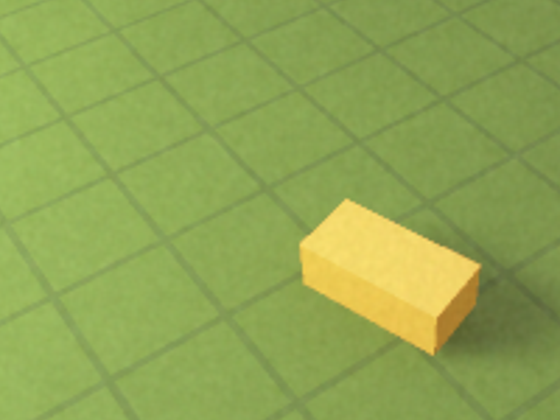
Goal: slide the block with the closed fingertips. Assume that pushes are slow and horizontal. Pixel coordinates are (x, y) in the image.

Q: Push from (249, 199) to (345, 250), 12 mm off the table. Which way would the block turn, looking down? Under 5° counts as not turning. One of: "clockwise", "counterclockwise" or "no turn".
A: no turn

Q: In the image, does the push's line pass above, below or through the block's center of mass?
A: Through it

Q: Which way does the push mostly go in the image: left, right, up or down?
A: right
